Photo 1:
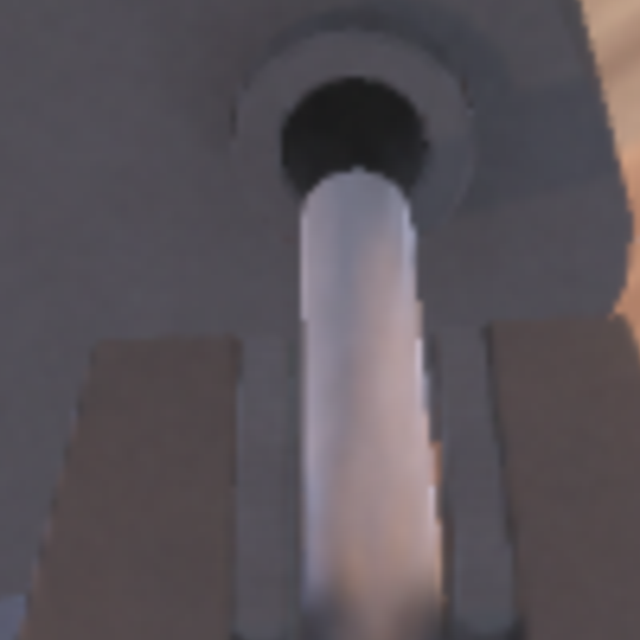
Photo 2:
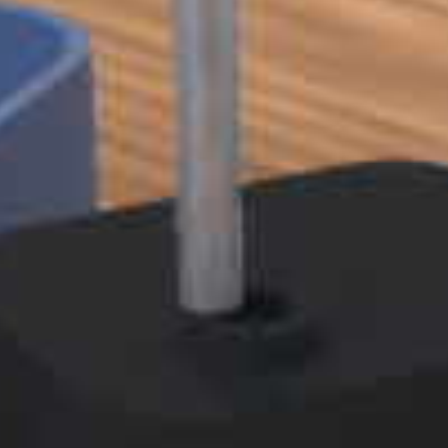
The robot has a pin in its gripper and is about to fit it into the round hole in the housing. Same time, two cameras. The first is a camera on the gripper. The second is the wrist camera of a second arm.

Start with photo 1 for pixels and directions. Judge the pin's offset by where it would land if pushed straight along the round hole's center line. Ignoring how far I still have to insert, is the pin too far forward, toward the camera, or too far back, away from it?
It's too far back.
